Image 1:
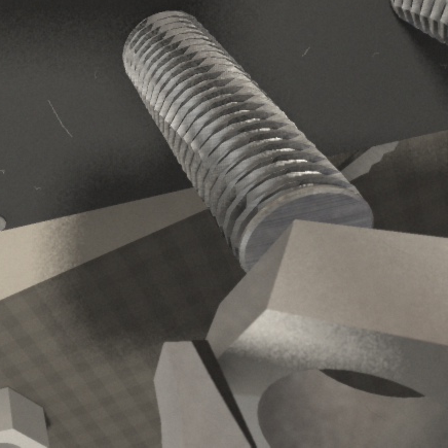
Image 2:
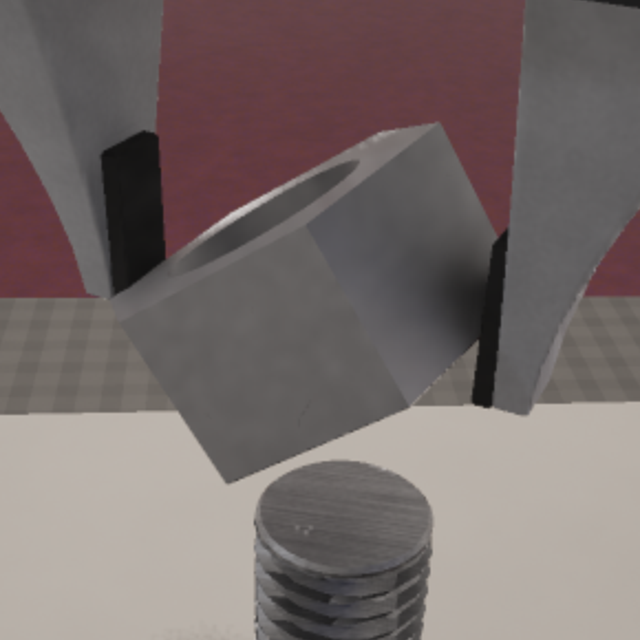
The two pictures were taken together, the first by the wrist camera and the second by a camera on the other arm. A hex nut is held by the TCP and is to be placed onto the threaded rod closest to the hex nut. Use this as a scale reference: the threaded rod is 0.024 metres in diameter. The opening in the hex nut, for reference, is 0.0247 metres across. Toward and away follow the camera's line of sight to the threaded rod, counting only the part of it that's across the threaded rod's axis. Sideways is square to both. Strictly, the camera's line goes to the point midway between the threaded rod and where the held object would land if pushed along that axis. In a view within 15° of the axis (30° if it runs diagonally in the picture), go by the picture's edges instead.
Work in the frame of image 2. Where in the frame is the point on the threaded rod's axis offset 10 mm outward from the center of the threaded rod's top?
(348, 447)
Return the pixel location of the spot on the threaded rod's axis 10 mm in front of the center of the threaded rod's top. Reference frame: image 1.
(337, 282)
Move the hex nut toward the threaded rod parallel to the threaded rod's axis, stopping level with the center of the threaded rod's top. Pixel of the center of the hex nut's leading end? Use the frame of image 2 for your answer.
(344, 510)
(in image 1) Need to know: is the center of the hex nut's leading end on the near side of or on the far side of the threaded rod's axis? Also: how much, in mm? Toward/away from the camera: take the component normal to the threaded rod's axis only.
Far side, 0.1 mm
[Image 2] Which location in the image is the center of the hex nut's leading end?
(352, 371)
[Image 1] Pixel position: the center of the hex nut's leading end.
(376, 335)
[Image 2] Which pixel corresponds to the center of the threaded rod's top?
(344, 510)
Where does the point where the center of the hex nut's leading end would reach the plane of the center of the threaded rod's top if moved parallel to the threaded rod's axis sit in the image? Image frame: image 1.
(307, 242)
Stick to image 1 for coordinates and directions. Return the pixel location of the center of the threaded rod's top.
(307, 242)
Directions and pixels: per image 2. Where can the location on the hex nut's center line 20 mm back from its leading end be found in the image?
(264, 220)
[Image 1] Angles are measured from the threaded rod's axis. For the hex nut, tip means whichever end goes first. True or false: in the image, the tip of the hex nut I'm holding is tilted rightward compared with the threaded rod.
True
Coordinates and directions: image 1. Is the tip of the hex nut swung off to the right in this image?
Yes.
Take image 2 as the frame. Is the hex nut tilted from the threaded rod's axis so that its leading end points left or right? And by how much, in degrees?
Right, 32.3°
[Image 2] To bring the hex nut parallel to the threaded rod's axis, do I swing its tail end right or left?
Right
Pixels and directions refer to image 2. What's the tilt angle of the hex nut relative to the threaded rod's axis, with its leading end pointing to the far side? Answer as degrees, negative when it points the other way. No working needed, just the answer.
-12.7
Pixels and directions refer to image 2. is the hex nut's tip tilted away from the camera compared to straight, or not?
no
